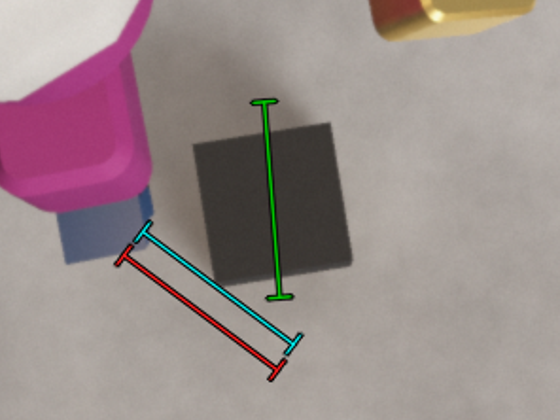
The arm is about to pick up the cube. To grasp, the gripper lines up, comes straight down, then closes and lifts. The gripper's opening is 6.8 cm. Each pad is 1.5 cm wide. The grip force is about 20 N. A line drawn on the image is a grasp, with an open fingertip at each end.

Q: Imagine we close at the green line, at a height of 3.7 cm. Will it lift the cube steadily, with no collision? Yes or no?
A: Yes
